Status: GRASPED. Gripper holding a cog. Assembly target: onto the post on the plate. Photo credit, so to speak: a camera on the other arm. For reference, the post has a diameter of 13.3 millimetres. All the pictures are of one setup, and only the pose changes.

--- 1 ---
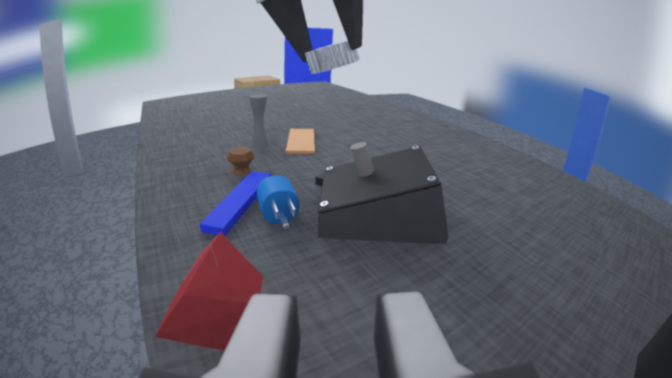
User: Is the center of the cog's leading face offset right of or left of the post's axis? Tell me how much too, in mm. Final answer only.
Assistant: 0.0 mm
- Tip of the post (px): (358, 145)
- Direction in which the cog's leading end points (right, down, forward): [0.28, 0.86, 0.43]

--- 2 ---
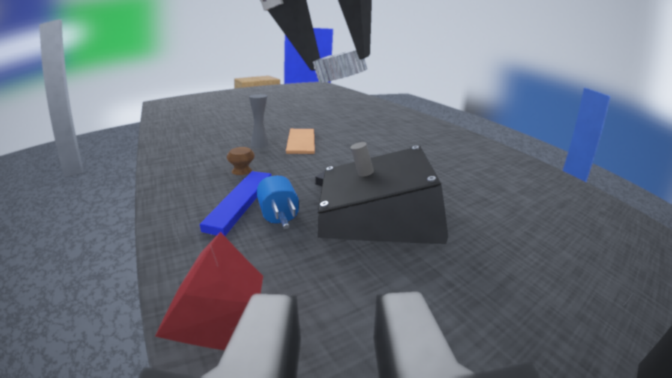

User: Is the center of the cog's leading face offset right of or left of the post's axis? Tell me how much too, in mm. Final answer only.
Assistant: 3.6 mm right
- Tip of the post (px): (358, 145)
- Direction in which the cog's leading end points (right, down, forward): [0.28, 0.86, 0.42]

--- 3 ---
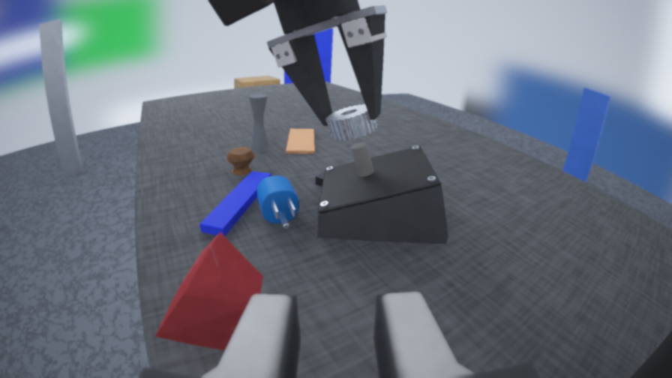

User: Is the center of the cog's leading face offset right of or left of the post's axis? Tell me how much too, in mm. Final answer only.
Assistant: 0.0 mm
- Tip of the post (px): (358, 145)
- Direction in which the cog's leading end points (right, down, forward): [0.28, 0.86, 0.43]

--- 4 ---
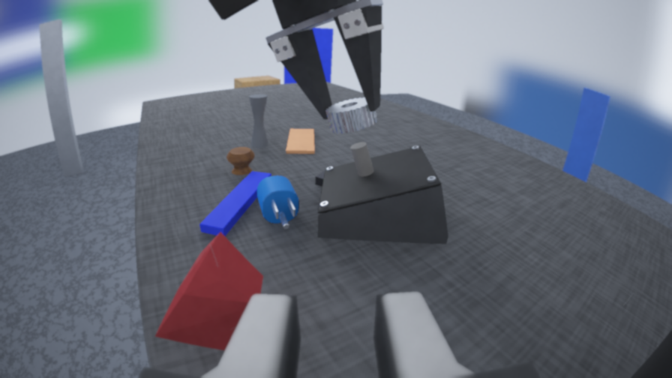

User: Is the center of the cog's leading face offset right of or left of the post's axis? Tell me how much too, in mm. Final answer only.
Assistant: 1.1 mm right
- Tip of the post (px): (358, 145)
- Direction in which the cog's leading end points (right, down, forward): [0.24, 0.86, 0.45]

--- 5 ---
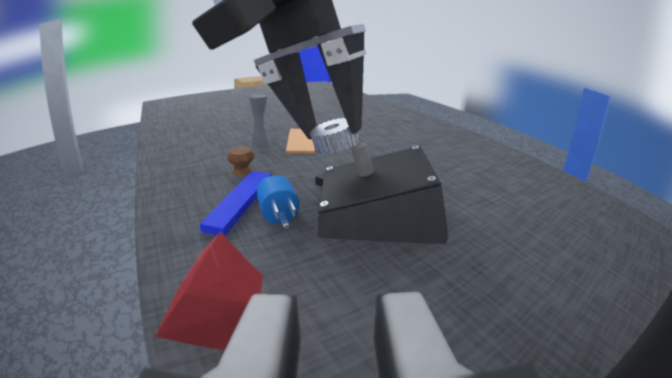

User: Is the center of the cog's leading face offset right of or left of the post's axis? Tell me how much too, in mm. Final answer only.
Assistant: 16.3 mm left
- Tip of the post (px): (358, 145)
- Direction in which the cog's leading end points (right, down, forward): [0.27, 0.84, 0.46]

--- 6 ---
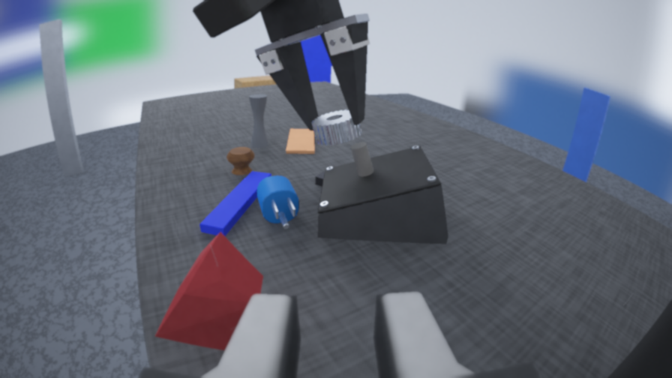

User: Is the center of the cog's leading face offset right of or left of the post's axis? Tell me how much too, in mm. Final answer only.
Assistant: 13.1 mm left
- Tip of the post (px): (358, 145)
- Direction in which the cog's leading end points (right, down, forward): [0.21, 0.86, 0.47]

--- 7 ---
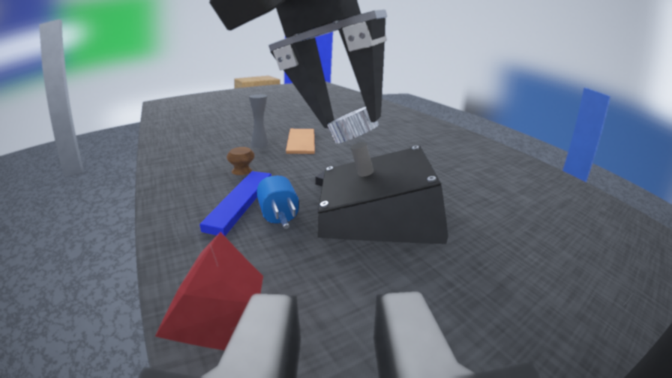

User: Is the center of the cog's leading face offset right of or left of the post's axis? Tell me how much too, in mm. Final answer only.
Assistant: 1.6 mm right
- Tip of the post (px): (358, 145)
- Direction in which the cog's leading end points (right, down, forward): [0.41, 0.88, 0.24]

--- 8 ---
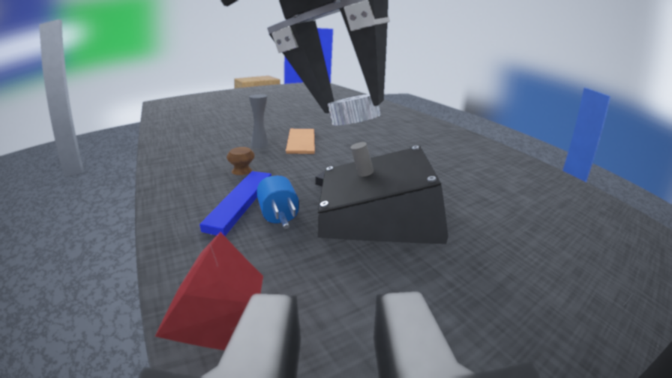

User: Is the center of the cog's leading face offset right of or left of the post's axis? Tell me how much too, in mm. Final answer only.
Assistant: 4.0 mm right
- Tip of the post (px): (358, 145)
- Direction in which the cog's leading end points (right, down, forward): [0.22, 0.92, 0.32]
